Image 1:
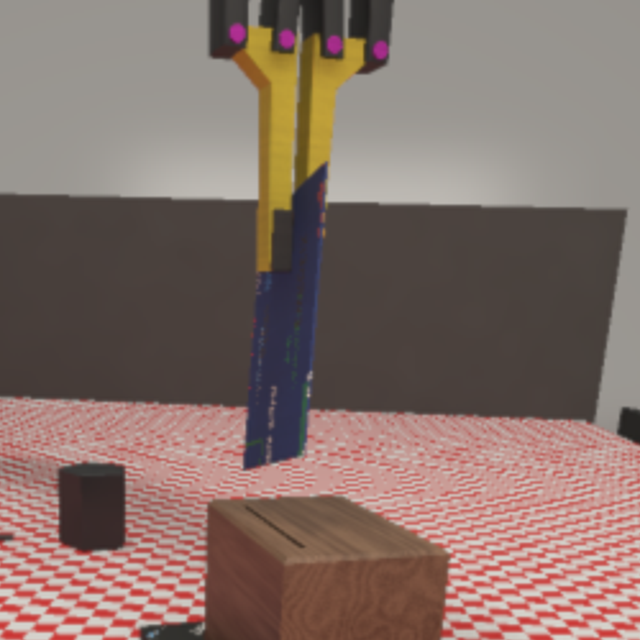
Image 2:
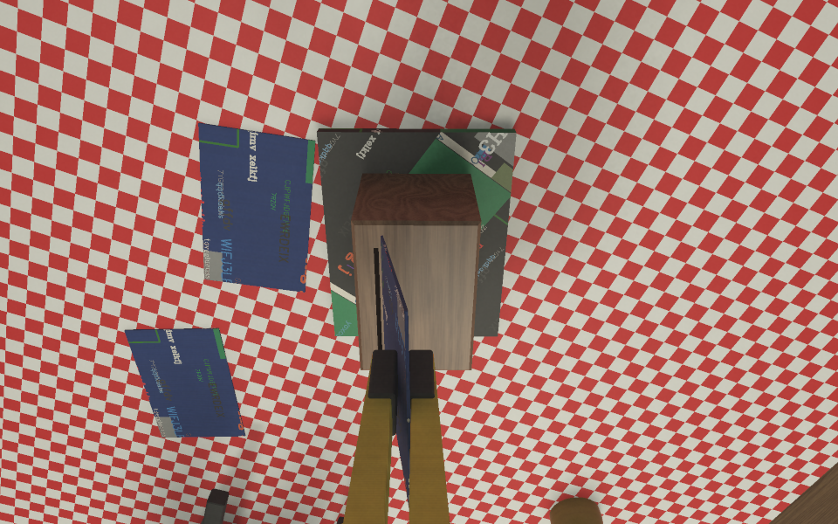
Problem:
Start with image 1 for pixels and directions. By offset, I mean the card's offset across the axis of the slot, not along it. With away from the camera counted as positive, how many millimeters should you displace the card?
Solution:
-13.0 mm
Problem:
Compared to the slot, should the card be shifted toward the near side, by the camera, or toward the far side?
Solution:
Toward the near side, 13.0 mm.
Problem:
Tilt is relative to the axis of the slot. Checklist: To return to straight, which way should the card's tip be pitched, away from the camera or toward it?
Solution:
The tip should be pitched 17° away from the camera.
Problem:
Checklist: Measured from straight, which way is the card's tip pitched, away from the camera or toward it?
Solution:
The tip is pitched 17° toward the camera.
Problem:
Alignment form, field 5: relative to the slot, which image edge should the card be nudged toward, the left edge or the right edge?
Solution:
Right edge
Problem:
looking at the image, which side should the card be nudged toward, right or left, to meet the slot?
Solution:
right
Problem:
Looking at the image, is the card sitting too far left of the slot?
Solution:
Yes
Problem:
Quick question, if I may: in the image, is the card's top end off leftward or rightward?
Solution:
It is off 2° rightward.
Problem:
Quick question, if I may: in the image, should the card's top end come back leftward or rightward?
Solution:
It should come back 2° leftward.
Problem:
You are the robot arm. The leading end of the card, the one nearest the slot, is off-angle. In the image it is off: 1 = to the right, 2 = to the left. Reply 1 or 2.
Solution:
2
